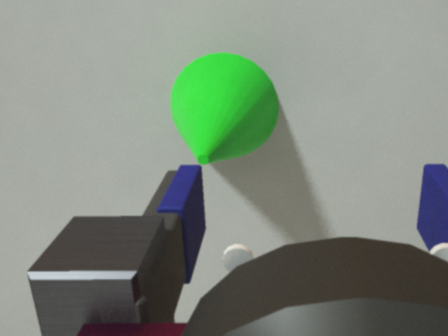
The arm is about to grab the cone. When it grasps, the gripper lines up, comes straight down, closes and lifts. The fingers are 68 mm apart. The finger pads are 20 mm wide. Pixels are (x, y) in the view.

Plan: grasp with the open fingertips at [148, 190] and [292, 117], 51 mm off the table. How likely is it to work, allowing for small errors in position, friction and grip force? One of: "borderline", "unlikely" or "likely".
likely
